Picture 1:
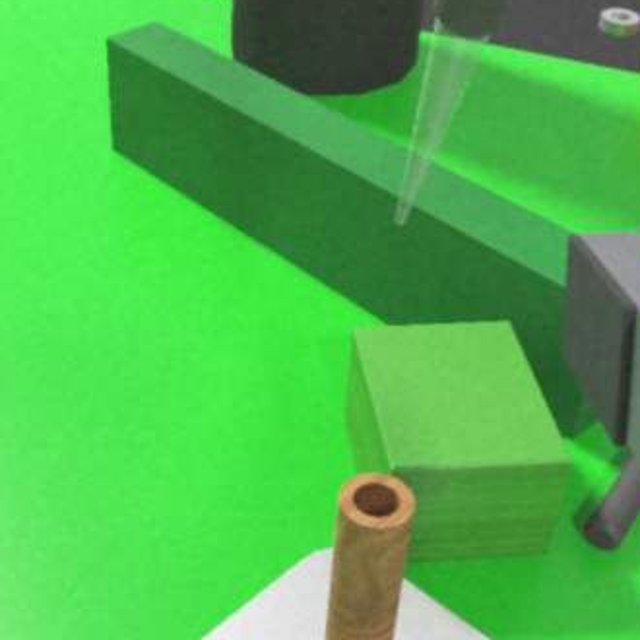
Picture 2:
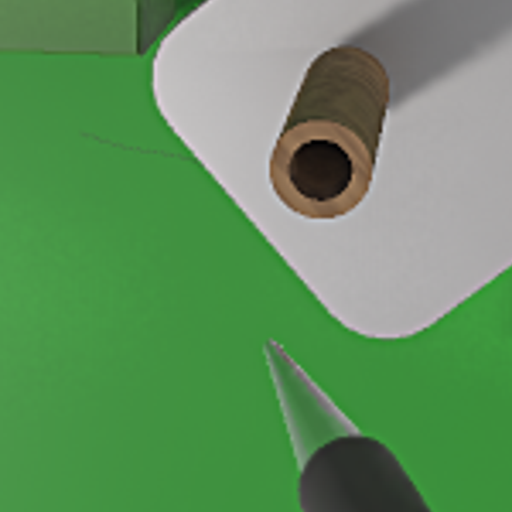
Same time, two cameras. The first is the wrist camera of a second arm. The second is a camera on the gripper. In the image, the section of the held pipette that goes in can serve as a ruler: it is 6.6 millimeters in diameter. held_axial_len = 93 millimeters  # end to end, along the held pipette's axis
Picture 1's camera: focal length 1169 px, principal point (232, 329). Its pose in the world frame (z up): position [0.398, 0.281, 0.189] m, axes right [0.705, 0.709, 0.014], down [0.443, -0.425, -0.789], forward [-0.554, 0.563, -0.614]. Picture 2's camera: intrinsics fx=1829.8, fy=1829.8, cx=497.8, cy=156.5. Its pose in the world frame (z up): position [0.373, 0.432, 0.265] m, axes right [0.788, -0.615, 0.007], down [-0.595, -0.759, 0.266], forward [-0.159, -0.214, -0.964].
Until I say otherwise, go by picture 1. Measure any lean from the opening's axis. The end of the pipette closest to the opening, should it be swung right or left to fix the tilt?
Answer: It should be swung right.
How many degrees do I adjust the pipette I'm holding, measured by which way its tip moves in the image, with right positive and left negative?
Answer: 8°
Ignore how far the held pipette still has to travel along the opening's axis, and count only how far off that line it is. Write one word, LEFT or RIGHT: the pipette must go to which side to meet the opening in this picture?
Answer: RIGHT
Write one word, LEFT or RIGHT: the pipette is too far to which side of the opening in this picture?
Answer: LEFT
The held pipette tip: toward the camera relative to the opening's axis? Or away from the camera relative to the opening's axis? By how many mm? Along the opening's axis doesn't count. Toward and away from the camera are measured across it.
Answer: Toward, 0.5 mm
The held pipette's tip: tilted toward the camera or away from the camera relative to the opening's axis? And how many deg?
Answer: Away, 15°
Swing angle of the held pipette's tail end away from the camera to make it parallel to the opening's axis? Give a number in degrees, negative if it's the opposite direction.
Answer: +15
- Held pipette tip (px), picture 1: (399, 221)
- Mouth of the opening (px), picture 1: (376, 499)
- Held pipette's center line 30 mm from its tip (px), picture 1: (454, 53)
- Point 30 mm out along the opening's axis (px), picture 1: (394, 361)
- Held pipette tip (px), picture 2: (270, 346)
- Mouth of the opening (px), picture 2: (320, 170)
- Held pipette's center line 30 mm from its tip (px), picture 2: (334, 458)
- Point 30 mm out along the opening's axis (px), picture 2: (296, 245)
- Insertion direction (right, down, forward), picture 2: [-0.01, -0.27, 0.96]
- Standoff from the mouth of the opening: 55.2 mm
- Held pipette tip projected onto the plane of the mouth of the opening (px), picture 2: (320, 184)
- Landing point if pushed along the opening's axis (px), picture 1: (366, 500)
